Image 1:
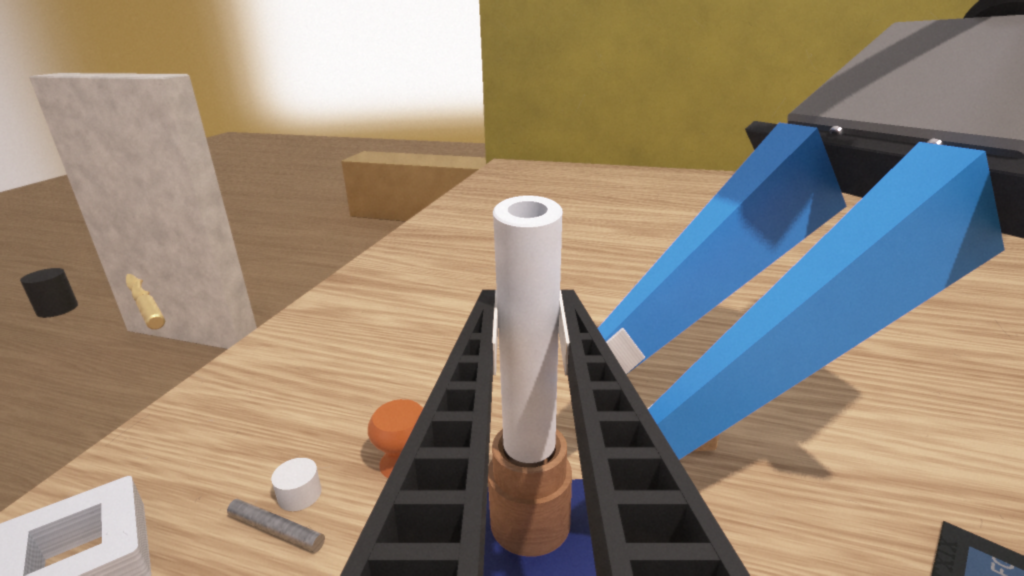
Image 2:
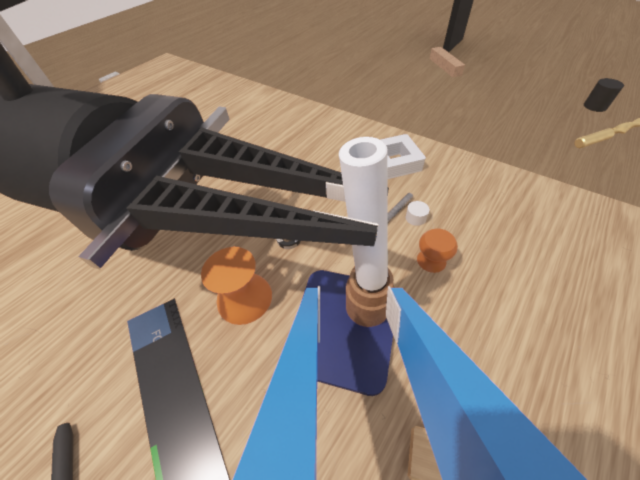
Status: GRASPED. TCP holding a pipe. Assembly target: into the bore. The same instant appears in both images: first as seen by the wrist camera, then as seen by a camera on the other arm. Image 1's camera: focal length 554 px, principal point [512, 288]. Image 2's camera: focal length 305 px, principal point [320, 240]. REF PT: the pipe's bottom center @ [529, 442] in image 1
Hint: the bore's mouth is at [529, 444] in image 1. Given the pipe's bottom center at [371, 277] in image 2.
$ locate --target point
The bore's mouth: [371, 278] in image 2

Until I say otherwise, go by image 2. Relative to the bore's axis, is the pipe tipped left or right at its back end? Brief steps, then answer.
Bottom at [371, 277]
50 mm back along its center line: [367, 219]
If it were straight, that would be at [379, 221]
The difference has a component of 12.4 px left
At about 2.17 px/mm, that's 12.4 / 2.17 = 5.7 mm
Its back end leans asin(5.7 / 50) = 7° that way, so its bottom points right
=> left
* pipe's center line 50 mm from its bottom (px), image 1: [528, 326]
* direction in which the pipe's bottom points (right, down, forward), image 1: [0.02, 0.84, 0.55]
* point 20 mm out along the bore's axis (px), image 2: [374, 259]
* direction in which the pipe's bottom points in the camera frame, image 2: [0.17, 0.63, 0.76]
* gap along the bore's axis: 1.2 mm
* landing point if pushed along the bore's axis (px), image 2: [371, 278]
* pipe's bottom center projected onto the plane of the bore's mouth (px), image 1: [529, 444]

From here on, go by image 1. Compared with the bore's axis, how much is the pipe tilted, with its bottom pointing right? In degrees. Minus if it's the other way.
0
